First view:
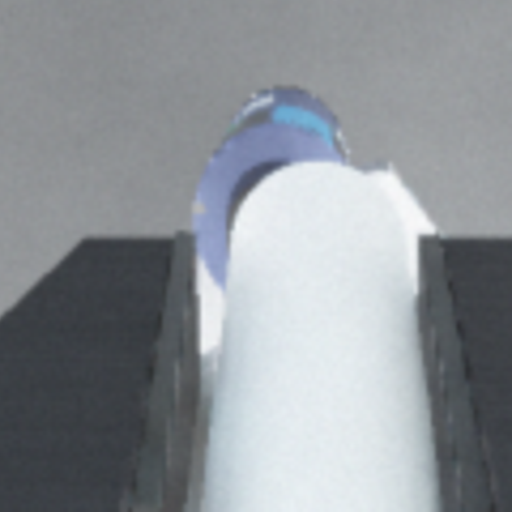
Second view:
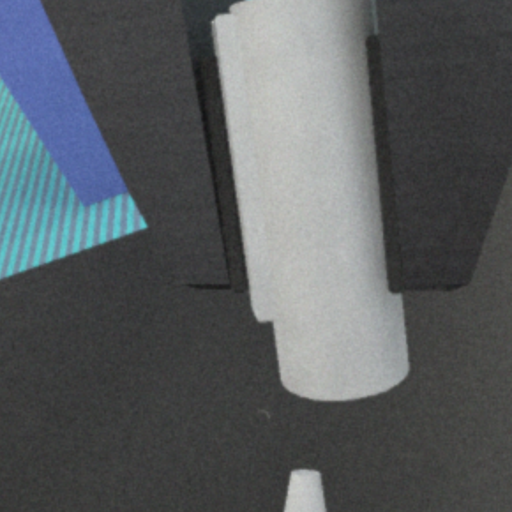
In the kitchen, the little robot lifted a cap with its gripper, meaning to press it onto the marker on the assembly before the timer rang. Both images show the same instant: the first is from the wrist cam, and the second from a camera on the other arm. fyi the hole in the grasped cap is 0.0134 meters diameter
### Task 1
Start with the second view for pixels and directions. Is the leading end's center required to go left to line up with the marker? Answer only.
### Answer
Yes
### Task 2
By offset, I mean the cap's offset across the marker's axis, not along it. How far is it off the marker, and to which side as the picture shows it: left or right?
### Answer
5.0 mm to the right
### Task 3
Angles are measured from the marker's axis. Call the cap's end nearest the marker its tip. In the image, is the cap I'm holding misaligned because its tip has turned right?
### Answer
Yes
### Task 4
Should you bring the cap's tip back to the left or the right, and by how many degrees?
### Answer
The left, 7°
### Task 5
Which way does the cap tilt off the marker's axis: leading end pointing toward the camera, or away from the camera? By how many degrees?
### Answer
Away, 20°
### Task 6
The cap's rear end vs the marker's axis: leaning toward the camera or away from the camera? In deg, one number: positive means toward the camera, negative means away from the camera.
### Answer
20
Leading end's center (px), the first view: (319,249)
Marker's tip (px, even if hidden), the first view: (274,247)
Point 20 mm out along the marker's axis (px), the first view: (269,288)
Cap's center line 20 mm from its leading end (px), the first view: (320,395)
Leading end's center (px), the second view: (344,372)
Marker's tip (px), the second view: (305,472)
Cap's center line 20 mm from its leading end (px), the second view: (327,228)
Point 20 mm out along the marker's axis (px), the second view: (307,319)
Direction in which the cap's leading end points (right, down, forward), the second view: [0.13, 0.97, 0.19]
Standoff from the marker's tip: 13.0 mm
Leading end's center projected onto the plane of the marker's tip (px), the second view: (344,473)
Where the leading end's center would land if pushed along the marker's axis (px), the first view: (318,226)
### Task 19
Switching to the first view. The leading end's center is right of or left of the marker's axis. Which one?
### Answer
Right
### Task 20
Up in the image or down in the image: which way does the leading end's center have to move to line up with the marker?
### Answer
Down
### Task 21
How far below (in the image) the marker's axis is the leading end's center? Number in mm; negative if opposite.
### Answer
-1.9
